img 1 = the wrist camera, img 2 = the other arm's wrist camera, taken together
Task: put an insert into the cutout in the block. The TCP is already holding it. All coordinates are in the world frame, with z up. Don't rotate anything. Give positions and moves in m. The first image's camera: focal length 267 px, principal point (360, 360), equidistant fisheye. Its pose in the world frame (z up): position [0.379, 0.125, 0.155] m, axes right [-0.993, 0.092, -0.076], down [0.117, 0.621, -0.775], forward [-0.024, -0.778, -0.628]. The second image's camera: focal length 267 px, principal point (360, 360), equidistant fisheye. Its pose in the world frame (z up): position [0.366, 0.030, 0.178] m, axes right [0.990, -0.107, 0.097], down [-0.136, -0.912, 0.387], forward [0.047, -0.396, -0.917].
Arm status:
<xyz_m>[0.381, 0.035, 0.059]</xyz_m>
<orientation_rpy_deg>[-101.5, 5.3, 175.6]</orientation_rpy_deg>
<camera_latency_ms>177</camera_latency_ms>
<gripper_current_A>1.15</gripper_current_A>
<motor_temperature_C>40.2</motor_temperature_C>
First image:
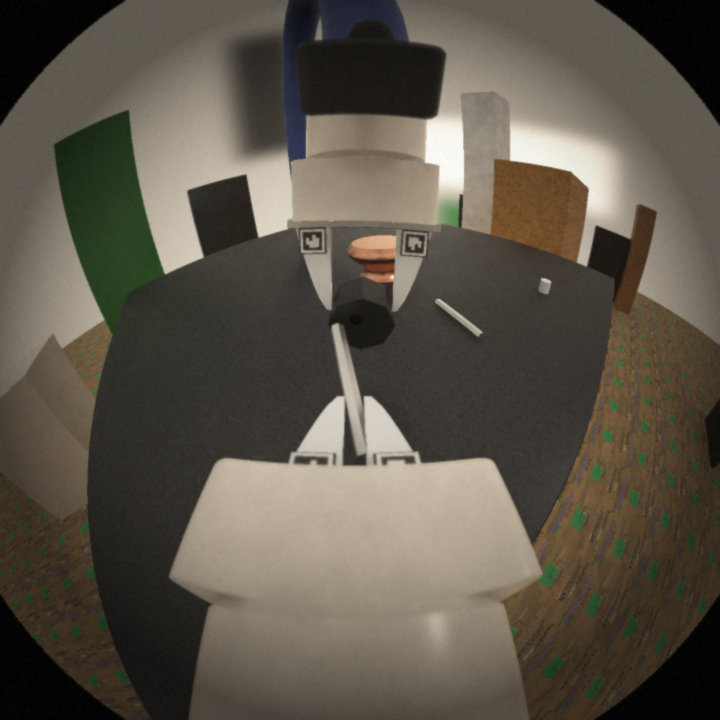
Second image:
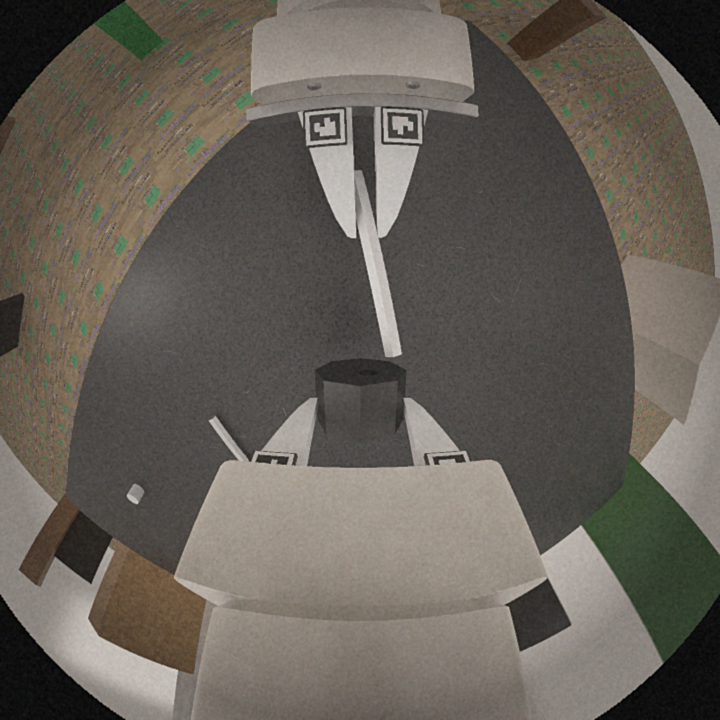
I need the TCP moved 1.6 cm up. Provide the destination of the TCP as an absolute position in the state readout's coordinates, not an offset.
[0.381, 0.035, 0.075]

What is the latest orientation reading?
[-101.5, 5.3, 175.6]
